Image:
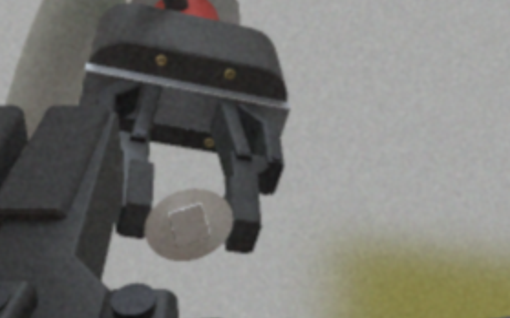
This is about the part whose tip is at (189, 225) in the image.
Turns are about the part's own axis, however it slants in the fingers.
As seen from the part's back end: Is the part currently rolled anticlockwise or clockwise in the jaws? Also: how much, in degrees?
26° clockwise
